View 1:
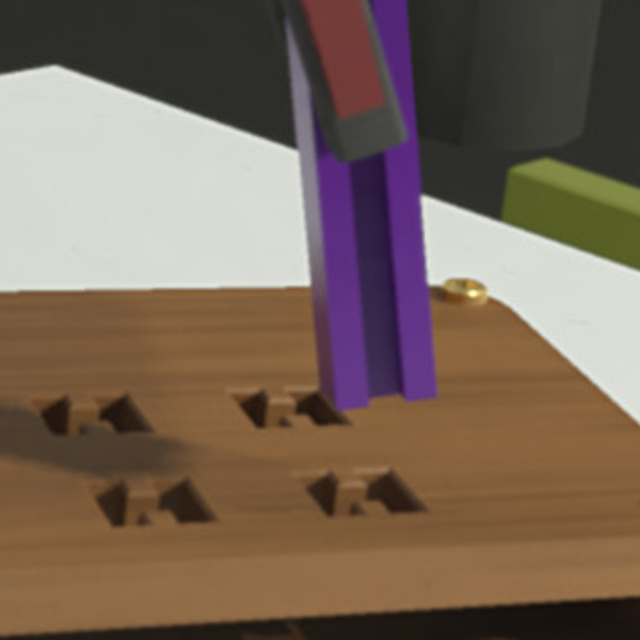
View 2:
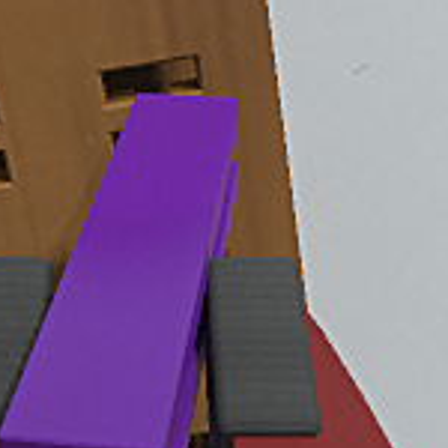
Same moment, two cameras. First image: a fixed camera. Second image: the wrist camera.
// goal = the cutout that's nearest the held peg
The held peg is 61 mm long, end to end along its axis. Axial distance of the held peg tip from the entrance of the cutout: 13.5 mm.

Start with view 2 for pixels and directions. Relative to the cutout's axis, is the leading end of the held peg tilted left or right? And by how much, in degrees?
Right, 9 degrees

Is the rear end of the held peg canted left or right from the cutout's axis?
Left

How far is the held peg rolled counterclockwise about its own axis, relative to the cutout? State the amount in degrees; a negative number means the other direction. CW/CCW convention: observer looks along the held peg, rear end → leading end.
-10

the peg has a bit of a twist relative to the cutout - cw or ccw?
cw

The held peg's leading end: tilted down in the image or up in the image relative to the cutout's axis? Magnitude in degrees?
Up, 10 degrees

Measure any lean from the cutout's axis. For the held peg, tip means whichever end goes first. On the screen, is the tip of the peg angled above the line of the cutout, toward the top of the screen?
Yes

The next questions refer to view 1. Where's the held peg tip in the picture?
(377, 393)

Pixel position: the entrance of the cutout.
(359, 491)

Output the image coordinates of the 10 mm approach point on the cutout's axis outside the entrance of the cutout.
(369, 410)

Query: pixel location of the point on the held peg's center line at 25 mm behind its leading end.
(358, 171)

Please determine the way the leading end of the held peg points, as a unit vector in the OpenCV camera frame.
[0.08, 0.96, 0.26]

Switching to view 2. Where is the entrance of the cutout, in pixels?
(155, 112)

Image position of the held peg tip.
(187, 141)

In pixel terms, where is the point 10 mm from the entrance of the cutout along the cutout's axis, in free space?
(157, 133)

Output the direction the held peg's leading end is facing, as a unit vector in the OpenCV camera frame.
[0.16, -0.49, 0.86]

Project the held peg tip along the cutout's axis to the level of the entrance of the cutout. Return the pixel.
(182, 114)

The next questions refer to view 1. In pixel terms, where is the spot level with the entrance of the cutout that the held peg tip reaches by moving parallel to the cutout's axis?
(363, 503)
